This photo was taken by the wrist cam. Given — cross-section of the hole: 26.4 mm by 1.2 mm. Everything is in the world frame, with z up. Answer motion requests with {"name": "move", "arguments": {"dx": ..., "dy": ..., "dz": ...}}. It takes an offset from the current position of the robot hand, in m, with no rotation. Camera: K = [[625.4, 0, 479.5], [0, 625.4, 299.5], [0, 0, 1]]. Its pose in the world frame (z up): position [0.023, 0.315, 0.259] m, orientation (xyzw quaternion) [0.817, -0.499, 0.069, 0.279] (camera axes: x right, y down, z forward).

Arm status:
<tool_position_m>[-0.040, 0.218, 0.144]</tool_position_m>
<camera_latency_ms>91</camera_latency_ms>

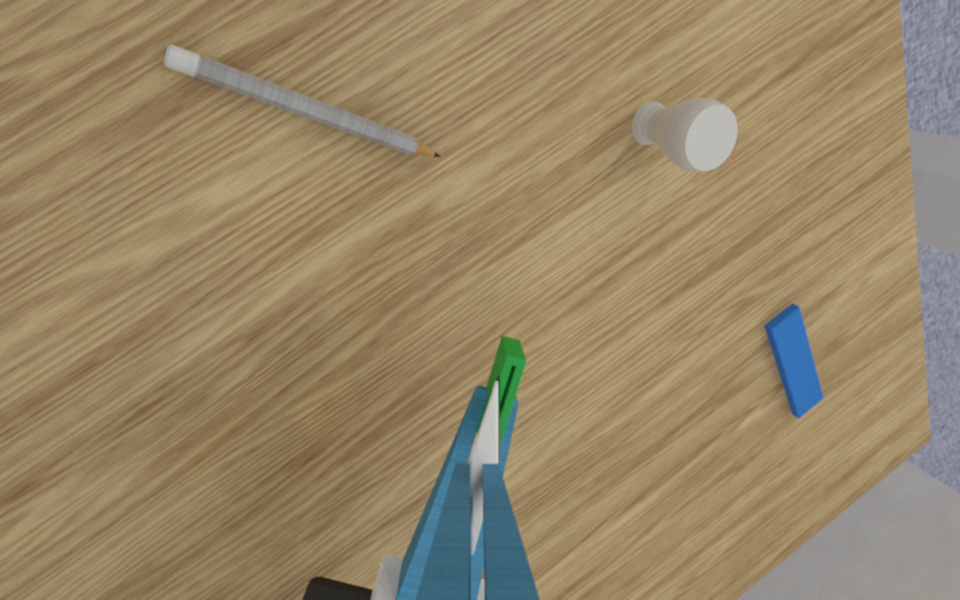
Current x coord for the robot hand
-0.040 m
